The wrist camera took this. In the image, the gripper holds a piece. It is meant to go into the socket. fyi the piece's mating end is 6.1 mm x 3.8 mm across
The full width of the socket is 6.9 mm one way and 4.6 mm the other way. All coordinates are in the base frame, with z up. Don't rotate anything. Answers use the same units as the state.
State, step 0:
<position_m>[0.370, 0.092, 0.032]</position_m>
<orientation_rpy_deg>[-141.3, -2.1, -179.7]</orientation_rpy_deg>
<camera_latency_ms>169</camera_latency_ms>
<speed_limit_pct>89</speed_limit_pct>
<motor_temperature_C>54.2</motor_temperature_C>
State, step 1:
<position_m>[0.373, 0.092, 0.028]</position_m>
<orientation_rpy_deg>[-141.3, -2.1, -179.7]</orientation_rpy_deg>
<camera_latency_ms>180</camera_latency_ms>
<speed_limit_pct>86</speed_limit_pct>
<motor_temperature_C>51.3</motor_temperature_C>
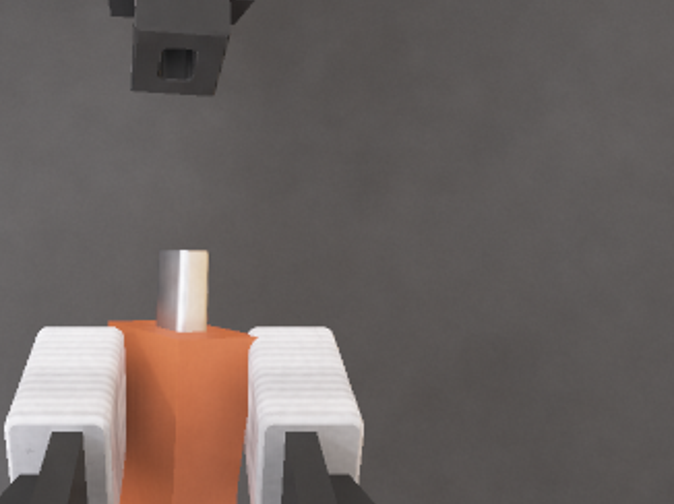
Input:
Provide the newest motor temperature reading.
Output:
51.3 C

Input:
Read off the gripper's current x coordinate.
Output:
0.373 m

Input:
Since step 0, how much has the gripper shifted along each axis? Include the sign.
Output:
[0.003, 0.000, -0.004]

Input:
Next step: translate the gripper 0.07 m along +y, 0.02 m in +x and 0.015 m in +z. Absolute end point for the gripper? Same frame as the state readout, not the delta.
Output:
[0.393, 0.162, 0.043]
